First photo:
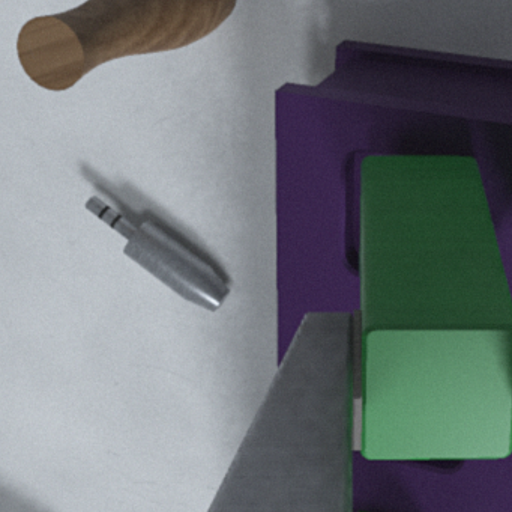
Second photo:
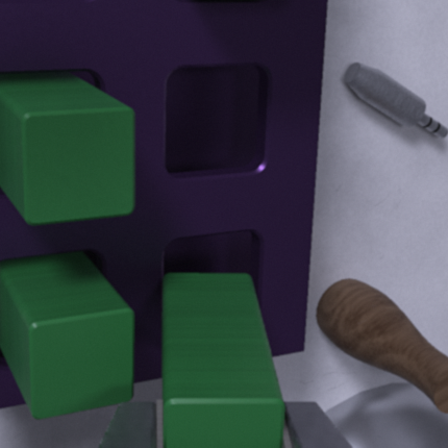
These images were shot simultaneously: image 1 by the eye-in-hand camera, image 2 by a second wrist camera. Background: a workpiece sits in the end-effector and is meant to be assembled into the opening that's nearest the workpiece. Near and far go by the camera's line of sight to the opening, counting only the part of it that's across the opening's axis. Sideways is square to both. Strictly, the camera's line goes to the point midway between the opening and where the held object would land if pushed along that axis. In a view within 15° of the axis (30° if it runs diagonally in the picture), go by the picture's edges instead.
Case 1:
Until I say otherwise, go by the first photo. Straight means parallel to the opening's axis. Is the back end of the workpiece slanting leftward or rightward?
It slants rightward.
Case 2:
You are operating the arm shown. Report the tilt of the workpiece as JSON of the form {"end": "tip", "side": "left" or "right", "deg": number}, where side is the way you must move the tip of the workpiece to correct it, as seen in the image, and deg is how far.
{"end": "tip", "side": "right", "deg": 17.6}
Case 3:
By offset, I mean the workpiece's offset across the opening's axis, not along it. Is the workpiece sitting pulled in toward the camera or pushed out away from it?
Pulled in toward the camera, 5.8 mm.
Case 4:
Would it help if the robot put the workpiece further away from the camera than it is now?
Yes
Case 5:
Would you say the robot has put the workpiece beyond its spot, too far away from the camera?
No
